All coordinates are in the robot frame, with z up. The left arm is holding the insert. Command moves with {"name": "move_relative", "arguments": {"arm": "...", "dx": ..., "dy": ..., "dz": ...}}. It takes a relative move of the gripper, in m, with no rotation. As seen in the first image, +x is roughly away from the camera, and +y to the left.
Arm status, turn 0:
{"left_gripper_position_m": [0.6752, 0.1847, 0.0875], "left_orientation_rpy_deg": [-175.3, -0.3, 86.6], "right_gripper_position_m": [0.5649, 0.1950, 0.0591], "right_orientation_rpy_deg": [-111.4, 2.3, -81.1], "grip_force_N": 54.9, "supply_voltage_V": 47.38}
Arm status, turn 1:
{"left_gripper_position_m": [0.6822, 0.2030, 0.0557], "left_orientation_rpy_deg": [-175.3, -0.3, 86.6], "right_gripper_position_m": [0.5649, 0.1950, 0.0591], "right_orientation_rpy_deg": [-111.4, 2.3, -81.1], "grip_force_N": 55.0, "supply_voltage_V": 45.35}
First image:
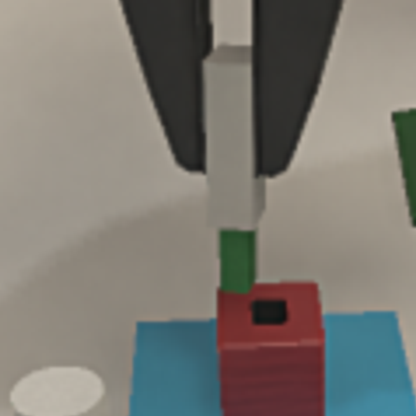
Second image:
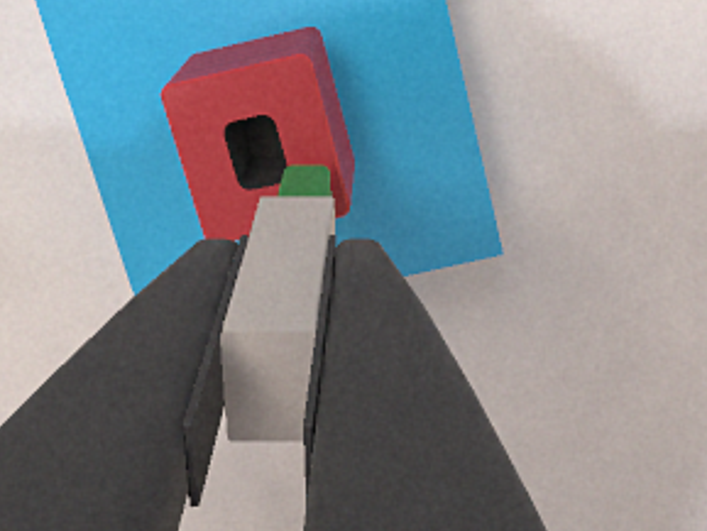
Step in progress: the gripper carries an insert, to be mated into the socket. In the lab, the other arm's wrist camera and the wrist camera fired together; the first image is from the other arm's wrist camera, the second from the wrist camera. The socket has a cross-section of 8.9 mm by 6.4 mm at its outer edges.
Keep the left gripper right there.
{"name": "move_relative", "arguments": {"arm": "left", "dx": 0.0000, "dy": 0.0000, "dz": 0.0000}}

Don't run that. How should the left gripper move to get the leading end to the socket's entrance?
{"name": "move_relative", "arguments": {"arm": "left", "dx": -0.0048, "dy": -0.0060, "dz": -0.0026}}
